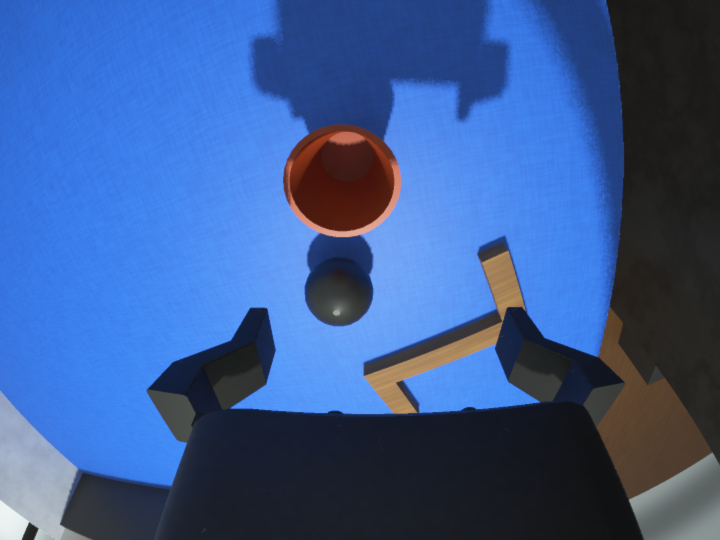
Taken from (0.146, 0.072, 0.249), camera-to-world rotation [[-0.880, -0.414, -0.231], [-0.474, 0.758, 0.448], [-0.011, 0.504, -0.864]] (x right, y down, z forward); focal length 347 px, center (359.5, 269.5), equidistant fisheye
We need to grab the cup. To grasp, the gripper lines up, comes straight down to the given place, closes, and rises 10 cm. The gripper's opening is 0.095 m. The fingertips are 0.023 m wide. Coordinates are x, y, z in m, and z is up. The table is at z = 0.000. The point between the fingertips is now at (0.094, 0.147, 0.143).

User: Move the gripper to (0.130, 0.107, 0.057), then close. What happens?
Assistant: It's held firmly, and lifts cleanly.

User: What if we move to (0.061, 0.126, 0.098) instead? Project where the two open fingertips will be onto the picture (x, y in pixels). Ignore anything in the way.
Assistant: (365, 269) and (538, 269)

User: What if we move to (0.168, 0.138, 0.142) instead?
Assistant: (119, 236) and (353, 230)

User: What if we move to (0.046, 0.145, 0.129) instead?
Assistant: (374, 345) and (555, 338)

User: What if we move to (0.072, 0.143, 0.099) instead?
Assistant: (331, 286) and (507, 286)

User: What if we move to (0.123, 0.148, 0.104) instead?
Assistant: (235, 256) and (429, 256)

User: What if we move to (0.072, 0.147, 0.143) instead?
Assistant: (319, 350) and (532, 345)

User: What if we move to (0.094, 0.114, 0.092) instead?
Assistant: (319, 215) and (507, 218)

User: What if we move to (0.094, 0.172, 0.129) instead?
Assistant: (261, 345) and (458, 346)
